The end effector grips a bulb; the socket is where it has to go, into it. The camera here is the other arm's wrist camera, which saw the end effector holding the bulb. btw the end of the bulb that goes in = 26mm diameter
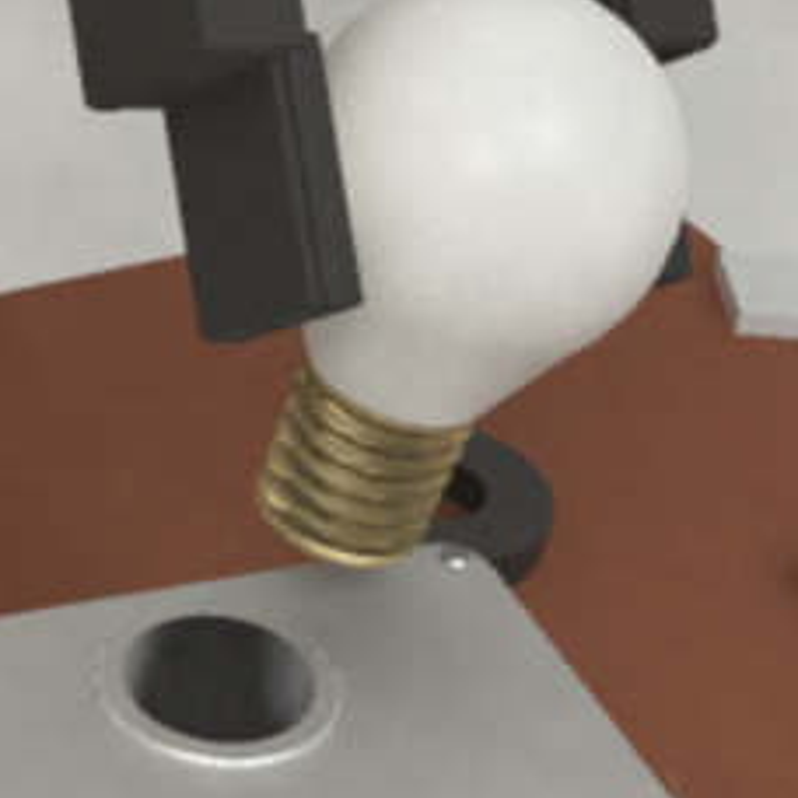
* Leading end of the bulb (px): (335, 516)
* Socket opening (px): (218, 677)
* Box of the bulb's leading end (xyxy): [258, 467, 412, 568]
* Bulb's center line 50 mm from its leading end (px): (457, 225)
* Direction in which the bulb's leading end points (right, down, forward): [-0.24, 0.79, 0.57]
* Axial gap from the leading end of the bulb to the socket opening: 6.2 mm
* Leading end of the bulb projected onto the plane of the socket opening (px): (329, 550)
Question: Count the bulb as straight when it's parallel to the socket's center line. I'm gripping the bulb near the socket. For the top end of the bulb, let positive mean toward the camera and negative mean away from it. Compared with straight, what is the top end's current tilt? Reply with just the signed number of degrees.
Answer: -3
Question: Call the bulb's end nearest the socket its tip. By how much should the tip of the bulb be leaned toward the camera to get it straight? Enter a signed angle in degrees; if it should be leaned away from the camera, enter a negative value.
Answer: -3°
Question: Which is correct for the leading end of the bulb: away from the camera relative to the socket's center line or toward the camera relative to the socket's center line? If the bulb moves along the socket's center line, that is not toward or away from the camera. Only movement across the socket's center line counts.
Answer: Away
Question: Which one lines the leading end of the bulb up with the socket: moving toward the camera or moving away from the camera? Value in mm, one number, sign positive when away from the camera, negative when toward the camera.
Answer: -32.6
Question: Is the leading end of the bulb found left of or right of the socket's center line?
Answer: Right
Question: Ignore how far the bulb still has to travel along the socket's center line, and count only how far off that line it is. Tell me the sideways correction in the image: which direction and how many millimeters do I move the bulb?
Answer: Left, 12.4 mm
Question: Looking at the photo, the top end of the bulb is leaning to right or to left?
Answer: right
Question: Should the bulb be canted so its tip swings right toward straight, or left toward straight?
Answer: Right
